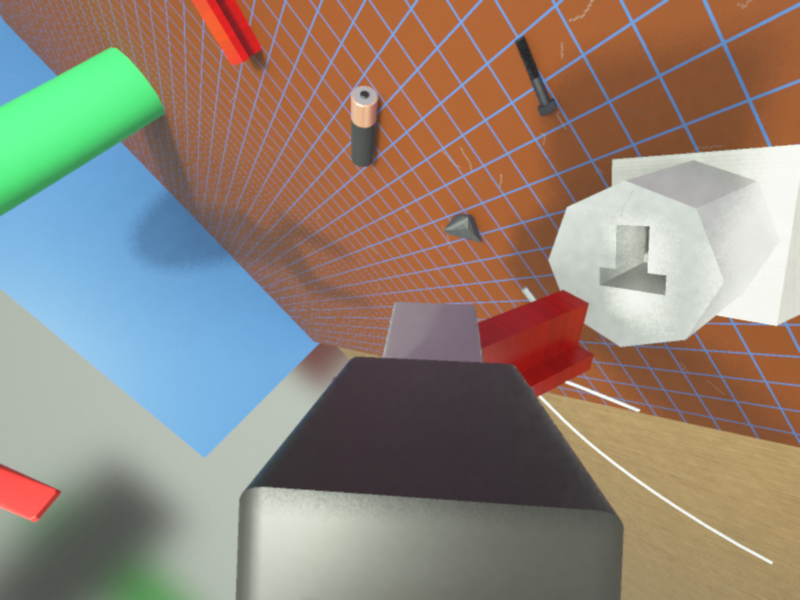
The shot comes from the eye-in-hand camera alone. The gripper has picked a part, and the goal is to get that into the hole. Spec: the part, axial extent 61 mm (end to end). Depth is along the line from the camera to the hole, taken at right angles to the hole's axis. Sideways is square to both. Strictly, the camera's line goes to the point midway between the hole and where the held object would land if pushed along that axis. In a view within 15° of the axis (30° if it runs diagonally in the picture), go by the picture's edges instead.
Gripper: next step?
Swing the part's tail end 4.0° down in the image and 5.3° closer to the camera, pivoting on its tip. Roll it 14.3° counterclockwise, as seen from its tail end. Shift the part 8.1 mm up in the image and 10.7 mm closer to the camera. Then slide it straight in.
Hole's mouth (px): (631, 258)
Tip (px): (569, 325)
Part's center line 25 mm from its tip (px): (501, 355)
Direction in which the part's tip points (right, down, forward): [0.85, -0.28, 0.44]
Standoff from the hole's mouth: 25.6 mm
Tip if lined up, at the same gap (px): (581, 283)
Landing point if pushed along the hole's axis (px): (617, 297)
